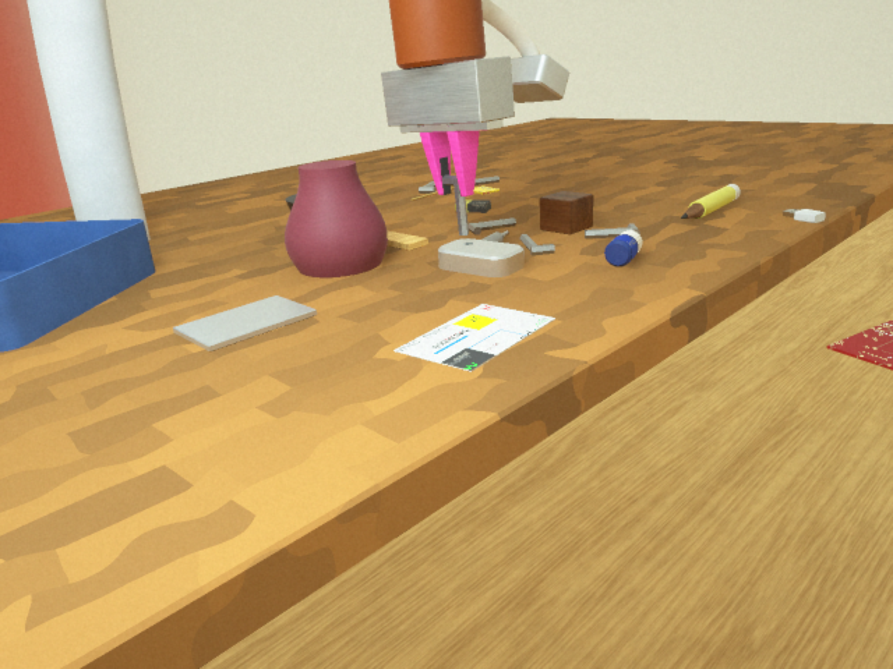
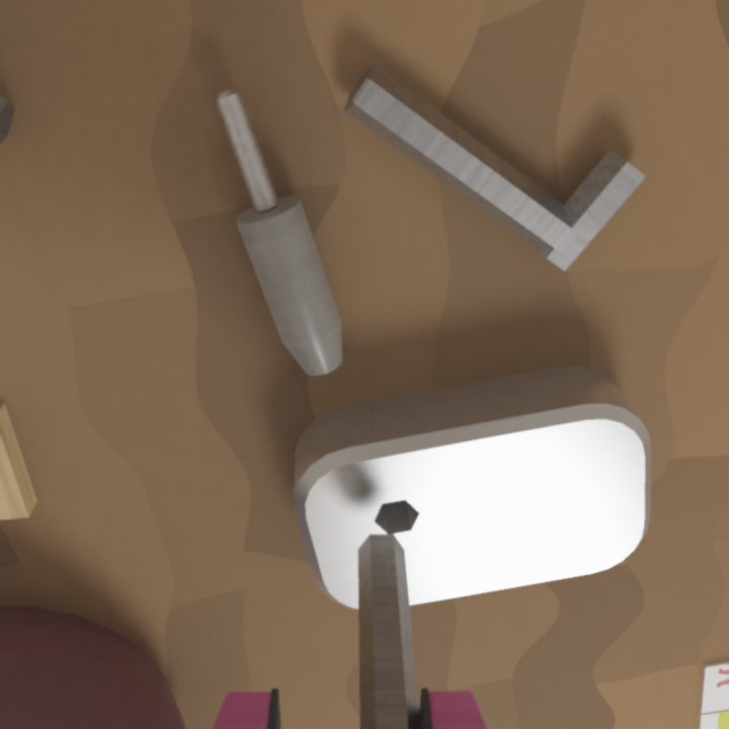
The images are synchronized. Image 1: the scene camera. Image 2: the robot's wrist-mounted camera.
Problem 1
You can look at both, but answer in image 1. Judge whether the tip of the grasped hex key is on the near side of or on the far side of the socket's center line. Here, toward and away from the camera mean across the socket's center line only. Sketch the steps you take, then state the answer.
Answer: Image 1: tip at (464, 234), socket at (468, 243)
Image 2: tip at (381, 547), socket at (396, 517)
Let g be the gap along the axis, d the offset away from image 1's camera, and s the offset to the right in image 1
s ≈ -2.8 mm
In image 1 it looks 7.0 mm out along the axis: 0.97 g + 0.26 d = 7.0
In image 2 it looks 4.5 mm out along the axis: 0.65 g - 0.59 d - 0.47 s = 4.5
Solving: g = 6.7 mm, d = 2.0 mm
=> Far side
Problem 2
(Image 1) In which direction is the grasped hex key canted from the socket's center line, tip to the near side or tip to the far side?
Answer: Near side
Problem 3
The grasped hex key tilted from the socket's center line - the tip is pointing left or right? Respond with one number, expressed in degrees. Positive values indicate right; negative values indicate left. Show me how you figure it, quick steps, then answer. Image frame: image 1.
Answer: Tip at (464, 234)
30 mm back along its center line: (460, 196)
If it were straight, that would be at (461, 196)
The difference has a component of 1.7 px left
At about 1.32 px/mm, that's 1.7 / 1.32 = 1.3 mm
Its rear end leans asin(1.3 / 30) = 2° that way, so its tip points right
=> 2
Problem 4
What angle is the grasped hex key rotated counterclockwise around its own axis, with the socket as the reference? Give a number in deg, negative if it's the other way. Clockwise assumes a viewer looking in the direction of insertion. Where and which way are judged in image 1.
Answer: -10
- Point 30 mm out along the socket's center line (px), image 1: (466, 205)
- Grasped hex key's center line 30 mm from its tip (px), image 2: (389, 706)
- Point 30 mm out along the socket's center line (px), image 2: (420, 657)
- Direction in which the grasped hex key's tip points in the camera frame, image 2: [0.00, -0.48, 0.88]
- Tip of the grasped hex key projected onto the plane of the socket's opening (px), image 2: (377, 521)
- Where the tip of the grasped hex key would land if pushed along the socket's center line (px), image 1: (464, 243)
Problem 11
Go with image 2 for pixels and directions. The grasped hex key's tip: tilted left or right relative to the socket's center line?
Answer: Right
